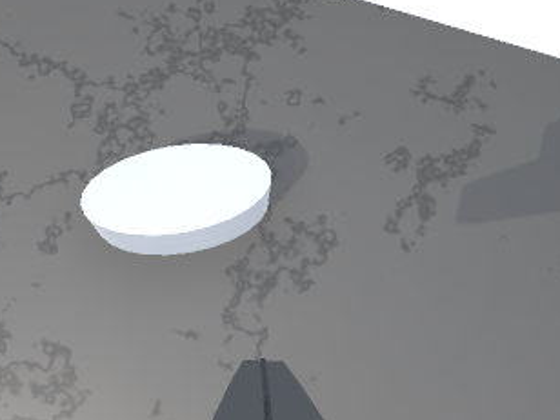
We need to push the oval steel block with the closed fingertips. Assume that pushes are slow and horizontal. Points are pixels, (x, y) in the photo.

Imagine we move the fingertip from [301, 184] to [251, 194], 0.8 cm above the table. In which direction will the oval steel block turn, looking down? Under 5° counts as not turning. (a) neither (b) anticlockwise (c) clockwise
a
